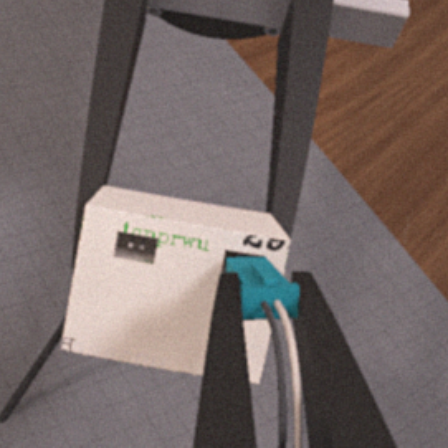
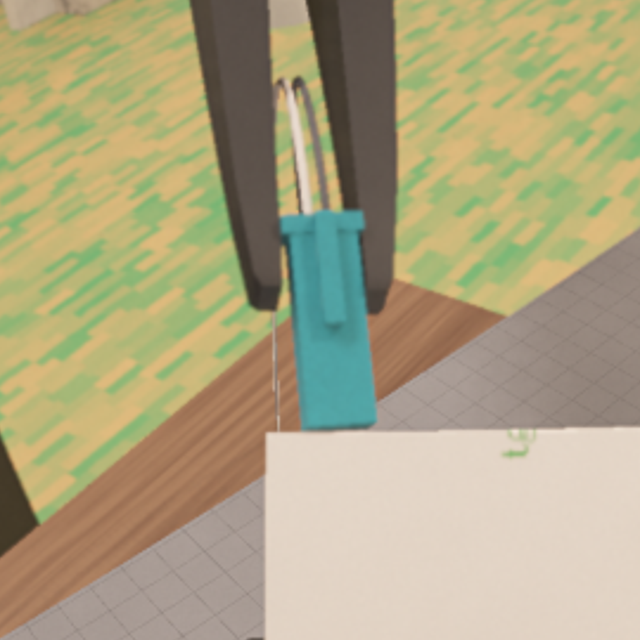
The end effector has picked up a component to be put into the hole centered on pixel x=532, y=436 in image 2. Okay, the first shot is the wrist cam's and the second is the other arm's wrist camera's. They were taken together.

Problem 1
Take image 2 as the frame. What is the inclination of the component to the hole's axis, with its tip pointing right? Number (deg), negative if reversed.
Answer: 5
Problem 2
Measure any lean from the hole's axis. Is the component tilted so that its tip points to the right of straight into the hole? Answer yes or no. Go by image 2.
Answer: yes
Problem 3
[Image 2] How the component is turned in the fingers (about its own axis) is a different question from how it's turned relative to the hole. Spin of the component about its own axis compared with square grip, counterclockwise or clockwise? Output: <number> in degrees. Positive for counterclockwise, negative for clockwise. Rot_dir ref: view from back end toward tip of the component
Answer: 0
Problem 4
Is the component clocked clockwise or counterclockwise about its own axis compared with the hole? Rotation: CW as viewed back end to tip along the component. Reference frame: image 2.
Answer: counterclockwise
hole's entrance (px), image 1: (135, 247)
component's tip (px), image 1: (245, 269)
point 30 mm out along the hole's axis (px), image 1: (122, 289)
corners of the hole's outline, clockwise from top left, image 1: (117, 230), (158, 238), (153, 264), (112, 257)
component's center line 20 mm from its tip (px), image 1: (267, 299)
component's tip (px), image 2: (339, 429)
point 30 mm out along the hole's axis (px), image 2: (517, 157)
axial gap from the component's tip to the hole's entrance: 1.0 mm
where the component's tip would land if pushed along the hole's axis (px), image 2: (339, 439)
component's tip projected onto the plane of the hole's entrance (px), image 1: (245, 268)
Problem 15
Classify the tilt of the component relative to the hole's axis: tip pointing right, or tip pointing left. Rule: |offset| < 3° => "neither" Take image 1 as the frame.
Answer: left
